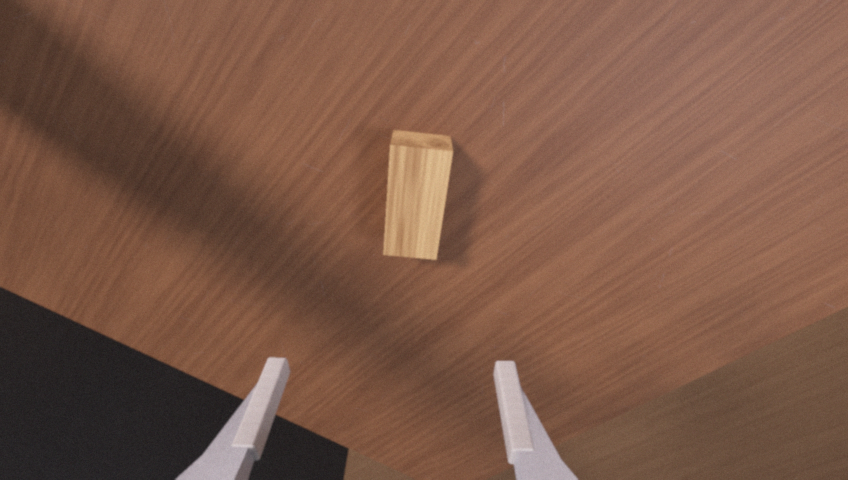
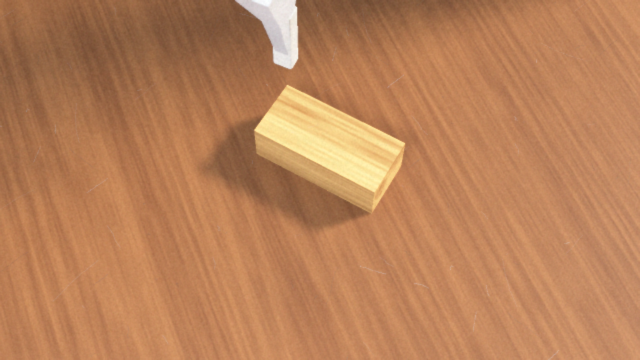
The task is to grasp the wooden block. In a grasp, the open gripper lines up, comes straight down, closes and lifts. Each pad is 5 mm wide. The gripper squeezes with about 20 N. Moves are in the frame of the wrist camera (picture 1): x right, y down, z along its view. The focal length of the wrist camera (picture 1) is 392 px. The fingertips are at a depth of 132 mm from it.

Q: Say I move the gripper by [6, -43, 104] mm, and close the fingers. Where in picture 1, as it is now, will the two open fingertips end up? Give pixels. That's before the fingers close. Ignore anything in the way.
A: [358, 237] and [472, 239]

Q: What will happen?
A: It's held firmly, and lifts cleanly.

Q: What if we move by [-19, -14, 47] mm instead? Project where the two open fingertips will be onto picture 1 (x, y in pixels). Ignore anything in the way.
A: [282, 300] and [433, 302]

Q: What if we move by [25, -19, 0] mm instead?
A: [363, 307] and [568, 310]
